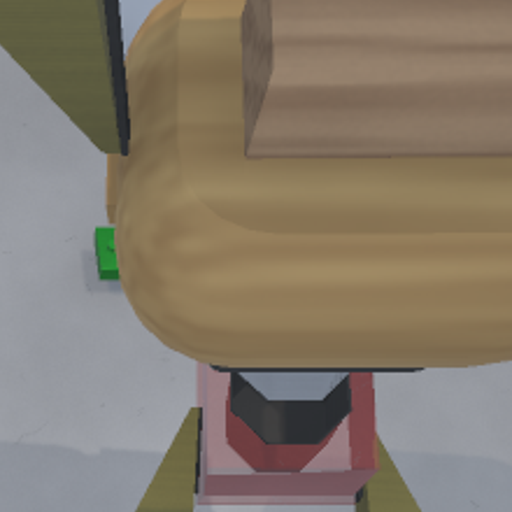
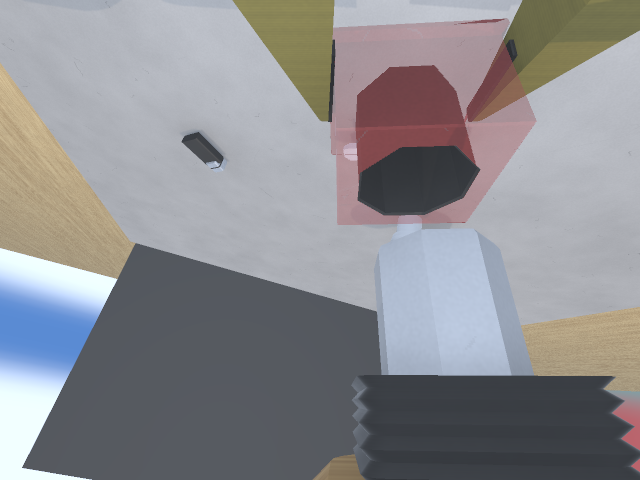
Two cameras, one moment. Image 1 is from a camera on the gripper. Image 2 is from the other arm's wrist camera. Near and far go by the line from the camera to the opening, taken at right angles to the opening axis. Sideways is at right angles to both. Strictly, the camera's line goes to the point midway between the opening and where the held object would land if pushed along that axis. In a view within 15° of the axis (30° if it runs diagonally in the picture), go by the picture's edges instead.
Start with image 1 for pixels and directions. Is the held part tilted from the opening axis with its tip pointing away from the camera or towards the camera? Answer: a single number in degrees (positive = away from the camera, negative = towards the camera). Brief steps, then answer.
If it were straight, the held part would be seen about 26° from end-on
It's seen about 26° from end-on
Its rear end leans 26 - 26 = 0°
=> 0

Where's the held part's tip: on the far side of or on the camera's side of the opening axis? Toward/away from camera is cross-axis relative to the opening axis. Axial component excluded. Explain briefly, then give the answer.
Image 1: tip at (291, 345), opening at (290, 387)
Image 2: tip at (431, 254), opening at (414, 186)
Let g be the gap along the axis, d the offset away from image 1's camera, and s the offset to the right in image 1
s ≈ -2.7 mm
In image 1 it looks 7.4 mm out along the axis: 0.39 g + 0.92 d + 0.02 s = 7.4
In image 2 it looks 14.5 mm out along the axis: 0.82 g + 0.46 d - 0.35 s = 14.5
Solving: g = 15.7 mm, d = 1.4 mm
=> Far side

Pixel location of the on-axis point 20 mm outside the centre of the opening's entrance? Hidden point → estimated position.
(305, 347)

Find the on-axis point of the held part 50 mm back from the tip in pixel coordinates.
(348, 180)

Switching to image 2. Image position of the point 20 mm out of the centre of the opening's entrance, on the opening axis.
(427, 269)

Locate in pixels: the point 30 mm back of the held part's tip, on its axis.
(458, 418)

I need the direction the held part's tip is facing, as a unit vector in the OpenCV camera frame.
[0.01, -0.89, 0.45]

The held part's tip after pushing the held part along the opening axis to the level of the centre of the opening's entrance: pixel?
(421, 191)

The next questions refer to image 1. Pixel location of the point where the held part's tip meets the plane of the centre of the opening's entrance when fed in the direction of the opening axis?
(280, 376)
